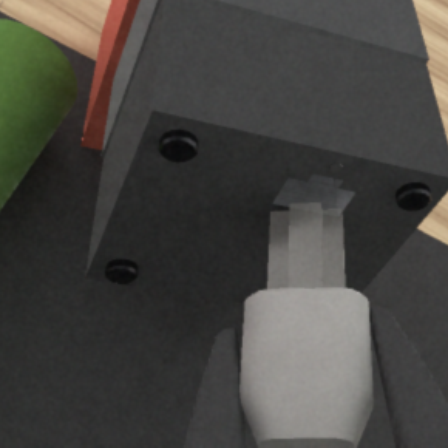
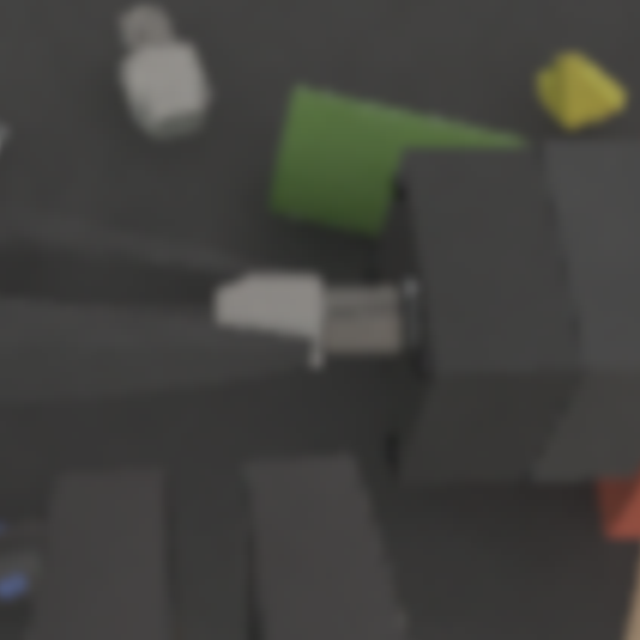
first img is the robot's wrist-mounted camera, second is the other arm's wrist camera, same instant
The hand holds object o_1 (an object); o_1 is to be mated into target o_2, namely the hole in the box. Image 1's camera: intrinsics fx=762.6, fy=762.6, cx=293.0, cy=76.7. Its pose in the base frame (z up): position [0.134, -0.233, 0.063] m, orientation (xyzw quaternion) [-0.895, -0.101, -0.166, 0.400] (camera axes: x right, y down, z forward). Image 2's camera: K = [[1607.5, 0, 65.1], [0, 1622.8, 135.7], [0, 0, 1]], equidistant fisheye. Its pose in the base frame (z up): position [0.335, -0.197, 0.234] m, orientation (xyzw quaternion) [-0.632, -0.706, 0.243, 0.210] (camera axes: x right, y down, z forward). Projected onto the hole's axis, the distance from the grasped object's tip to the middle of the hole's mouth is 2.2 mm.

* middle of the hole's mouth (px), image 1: (314, 198)
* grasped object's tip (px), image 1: (307, 220)
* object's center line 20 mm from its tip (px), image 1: (307, 338)
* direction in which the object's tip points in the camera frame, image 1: [0.02, -0.74, 0.67]
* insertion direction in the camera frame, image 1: [-0.06, -0.69, 0.72]
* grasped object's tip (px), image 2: (397, 318)
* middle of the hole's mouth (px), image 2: (411, 309)
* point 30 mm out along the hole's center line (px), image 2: (257, 312)
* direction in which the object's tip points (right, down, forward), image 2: [0.99, -0.03, -0.11]
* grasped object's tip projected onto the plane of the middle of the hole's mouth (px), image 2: (409, 318)
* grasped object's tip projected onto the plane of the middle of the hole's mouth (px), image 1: (306, 209)
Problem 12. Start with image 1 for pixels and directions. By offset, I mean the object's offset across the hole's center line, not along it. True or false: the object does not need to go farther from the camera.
True
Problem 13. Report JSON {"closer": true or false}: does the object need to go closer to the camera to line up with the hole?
{"closer": true}
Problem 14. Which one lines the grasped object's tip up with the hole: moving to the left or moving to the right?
right
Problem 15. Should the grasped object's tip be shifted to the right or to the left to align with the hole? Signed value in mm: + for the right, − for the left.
1.4
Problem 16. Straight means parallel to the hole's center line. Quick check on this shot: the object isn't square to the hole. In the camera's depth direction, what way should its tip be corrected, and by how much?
Away from the camera, 3.7°
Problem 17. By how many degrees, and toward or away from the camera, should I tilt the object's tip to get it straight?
3.7 degrees, away from the camera.
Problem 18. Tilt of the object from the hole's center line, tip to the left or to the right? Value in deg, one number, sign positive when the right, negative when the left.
4.6
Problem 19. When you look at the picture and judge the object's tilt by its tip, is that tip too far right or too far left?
The tip is too far right.
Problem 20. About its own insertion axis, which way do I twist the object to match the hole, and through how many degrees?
Clockwise, through 26.9 degrees.
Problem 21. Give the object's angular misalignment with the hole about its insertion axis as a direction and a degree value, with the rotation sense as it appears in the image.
anticlockwise 26.9 deg
